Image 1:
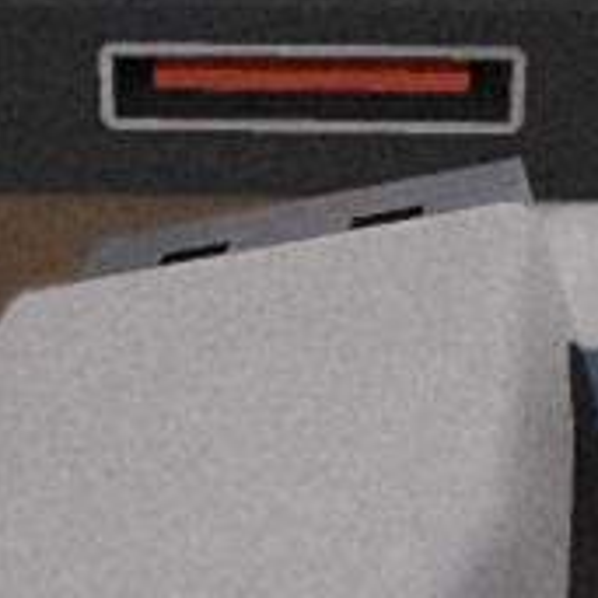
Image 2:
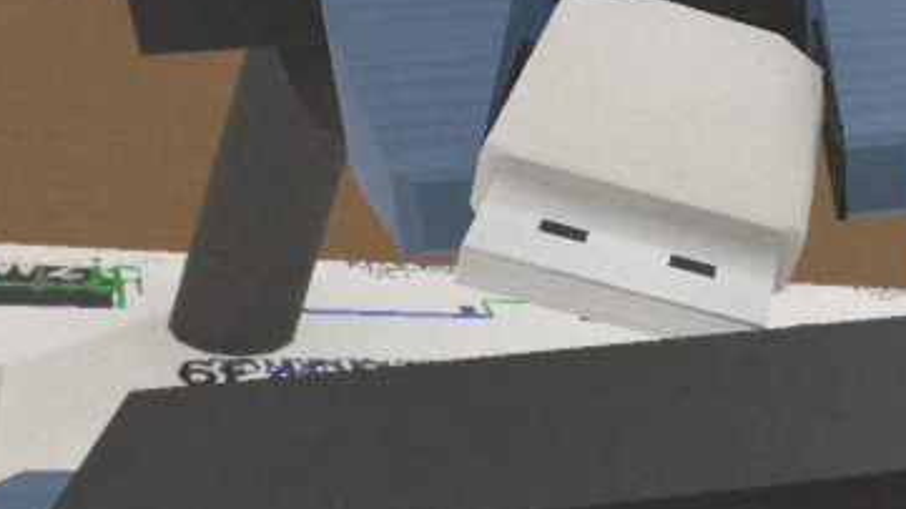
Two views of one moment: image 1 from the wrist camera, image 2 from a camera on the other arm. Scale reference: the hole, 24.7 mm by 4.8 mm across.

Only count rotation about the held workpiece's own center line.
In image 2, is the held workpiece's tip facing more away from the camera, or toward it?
Toward

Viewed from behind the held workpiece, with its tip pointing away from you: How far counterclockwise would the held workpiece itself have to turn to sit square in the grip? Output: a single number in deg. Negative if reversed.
-18
